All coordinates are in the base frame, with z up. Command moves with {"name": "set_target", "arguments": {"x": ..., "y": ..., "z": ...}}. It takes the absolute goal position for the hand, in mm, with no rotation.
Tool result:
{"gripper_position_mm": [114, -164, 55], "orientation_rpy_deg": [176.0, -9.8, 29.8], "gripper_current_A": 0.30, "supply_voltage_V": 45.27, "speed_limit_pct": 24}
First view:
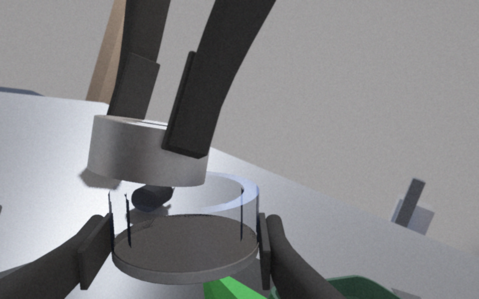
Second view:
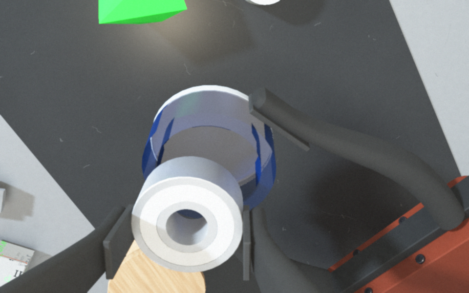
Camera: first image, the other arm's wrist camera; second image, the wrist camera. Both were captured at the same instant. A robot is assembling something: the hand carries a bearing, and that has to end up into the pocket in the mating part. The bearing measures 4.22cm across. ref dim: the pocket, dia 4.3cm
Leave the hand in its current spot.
{"name": "set_target", "arguments": {"x": 114, "y": -164, "z": 55}}
